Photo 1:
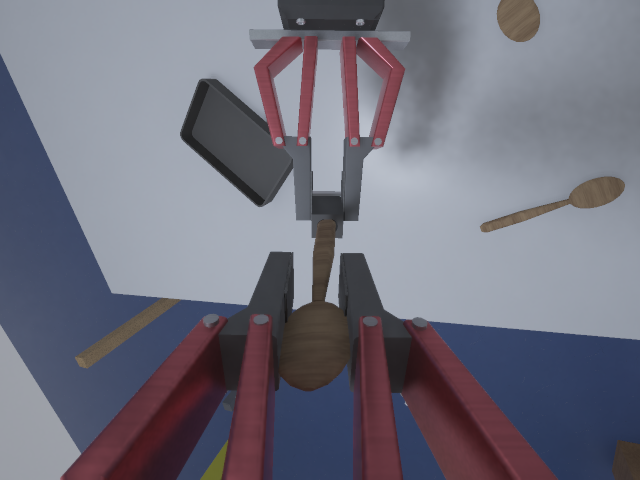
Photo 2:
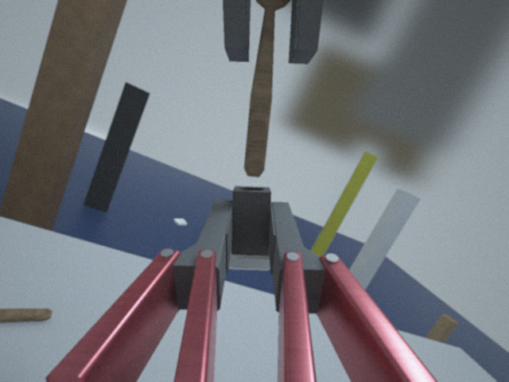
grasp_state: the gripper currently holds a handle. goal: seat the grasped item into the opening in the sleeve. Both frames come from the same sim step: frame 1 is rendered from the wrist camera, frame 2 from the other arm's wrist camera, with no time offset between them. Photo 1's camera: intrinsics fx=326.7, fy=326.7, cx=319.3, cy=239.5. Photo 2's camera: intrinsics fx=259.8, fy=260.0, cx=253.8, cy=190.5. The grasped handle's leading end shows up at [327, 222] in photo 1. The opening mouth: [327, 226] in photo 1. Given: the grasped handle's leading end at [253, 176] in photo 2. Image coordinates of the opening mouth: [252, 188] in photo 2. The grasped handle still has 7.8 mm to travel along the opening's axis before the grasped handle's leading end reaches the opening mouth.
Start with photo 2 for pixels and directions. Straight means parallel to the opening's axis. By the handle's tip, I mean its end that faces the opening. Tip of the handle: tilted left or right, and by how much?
Left by 4°
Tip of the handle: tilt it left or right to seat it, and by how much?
Right by 4°
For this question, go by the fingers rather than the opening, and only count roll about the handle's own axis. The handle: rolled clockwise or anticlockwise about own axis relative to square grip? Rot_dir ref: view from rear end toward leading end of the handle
Anticlockwise
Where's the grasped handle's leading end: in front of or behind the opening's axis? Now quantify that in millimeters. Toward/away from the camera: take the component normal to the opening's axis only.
6 mm in front
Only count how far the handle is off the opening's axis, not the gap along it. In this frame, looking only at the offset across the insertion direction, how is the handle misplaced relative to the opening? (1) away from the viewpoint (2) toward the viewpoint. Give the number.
2
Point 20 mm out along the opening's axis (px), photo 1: [328, 240]
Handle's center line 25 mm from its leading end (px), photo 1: [325, 240]
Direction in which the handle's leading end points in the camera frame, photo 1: [0.06, -0.45, 0.89]
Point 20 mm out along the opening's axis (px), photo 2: [253, 153]
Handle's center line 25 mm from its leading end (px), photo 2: [258, 128]
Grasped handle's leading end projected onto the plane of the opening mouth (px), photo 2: [252, 190]
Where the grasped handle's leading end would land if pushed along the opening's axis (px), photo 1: [326, 217]
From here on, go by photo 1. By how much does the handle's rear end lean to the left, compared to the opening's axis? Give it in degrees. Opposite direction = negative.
4
